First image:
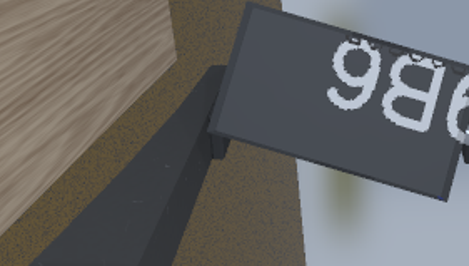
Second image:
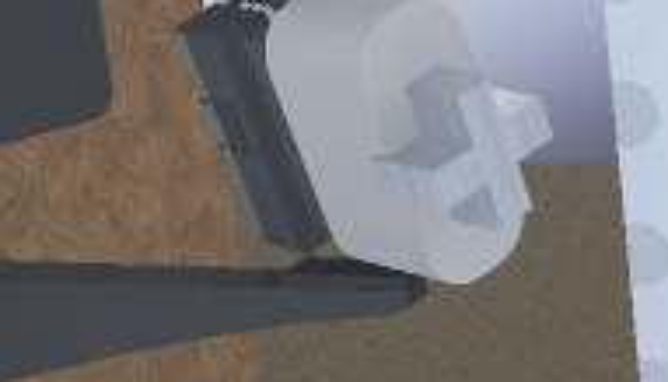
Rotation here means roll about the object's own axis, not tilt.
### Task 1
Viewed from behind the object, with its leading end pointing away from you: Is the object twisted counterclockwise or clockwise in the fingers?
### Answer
clockwise

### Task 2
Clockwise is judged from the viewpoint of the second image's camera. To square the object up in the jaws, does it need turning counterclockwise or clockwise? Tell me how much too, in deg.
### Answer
clockwise, 15 degrees

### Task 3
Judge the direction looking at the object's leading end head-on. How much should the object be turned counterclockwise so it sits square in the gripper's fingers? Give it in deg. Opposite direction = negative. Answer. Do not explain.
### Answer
-15

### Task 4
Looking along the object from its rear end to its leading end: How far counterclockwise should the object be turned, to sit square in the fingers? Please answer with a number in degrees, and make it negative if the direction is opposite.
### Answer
15
